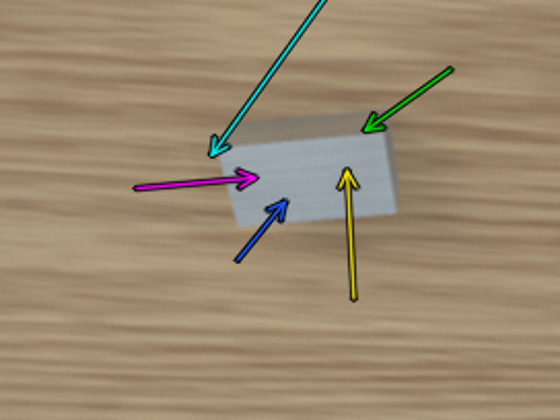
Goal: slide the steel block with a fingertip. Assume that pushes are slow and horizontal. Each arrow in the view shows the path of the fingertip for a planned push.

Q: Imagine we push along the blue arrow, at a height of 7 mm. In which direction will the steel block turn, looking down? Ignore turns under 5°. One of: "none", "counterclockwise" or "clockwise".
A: clockwise
